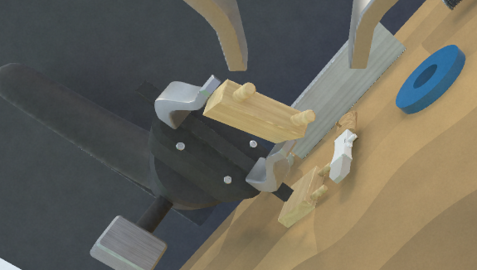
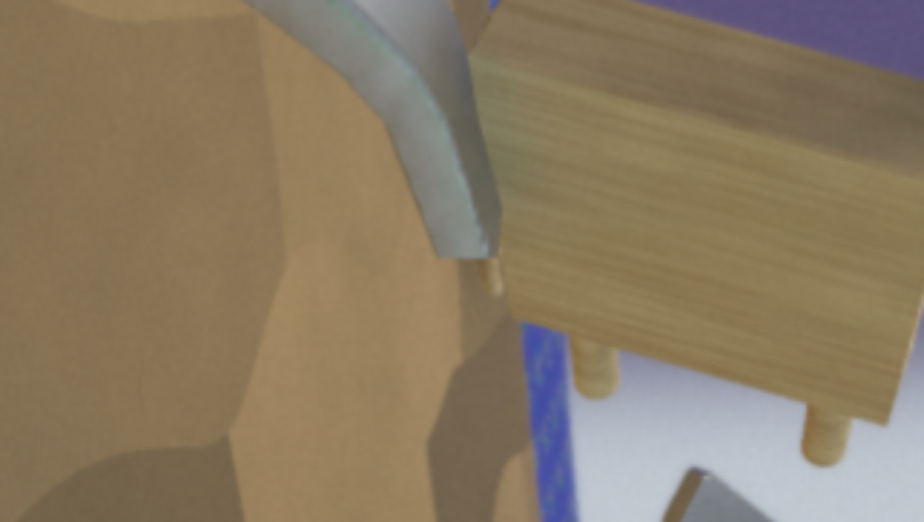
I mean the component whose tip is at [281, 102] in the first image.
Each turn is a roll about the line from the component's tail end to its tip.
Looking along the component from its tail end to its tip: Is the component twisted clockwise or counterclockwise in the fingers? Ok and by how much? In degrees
18 degrees clockwise
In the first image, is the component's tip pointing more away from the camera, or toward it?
Toward
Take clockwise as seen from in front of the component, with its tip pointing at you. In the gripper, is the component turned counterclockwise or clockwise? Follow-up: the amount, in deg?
18 degrees counterclockwise
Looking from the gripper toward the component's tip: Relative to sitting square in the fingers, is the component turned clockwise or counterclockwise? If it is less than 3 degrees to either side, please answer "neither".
Clockwise
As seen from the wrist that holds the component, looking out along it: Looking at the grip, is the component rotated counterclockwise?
No
